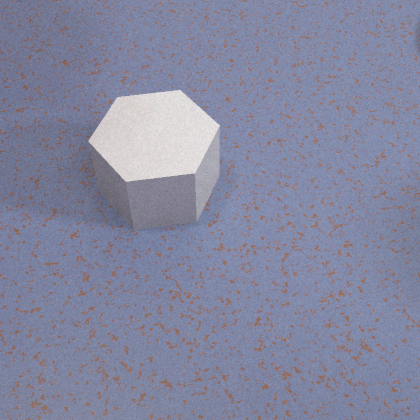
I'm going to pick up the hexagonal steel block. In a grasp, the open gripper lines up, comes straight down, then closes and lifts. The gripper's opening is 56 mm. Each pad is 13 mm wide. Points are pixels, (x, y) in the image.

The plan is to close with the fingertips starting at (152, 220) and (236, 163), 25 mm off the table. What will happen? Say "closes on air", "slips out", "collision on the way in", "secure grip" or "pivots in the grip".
slips out
